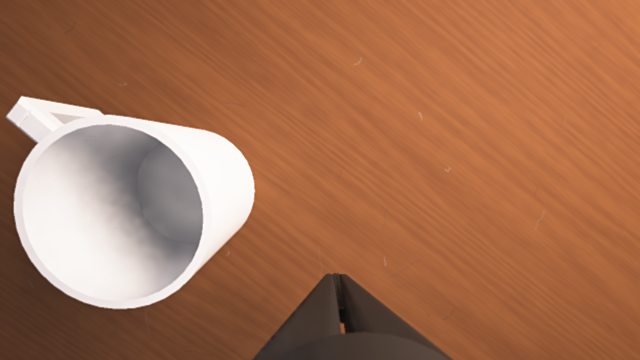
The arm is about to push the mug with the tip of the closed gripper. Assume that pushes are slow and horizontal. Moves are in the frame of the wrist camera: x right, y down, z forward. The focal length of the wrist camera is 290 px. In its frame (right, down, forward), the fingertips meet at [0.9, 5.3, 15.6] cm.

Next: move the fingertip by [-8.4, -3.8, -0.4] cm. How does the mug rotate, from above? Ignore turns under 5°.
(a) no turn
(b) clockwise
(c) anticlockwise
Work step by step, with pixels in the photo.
The push goes from [335, 279] to [175, 208].
In the photo, it goes mostly left.
The center of mass is at [162, 190]. Projected to the push's height, it's at [148, 193].
The push's line passes through the center of mass.
Pushing left, through the center of mass, slides it with almost no turn.
Answer: a

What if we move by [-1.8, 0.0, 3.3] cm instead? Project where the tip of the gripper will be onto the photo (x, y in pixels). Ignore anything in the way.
[305, 261]

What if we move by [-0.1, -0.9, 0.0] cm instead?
[333, 262]

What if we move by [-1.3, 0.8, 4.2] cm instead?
[313, 269]
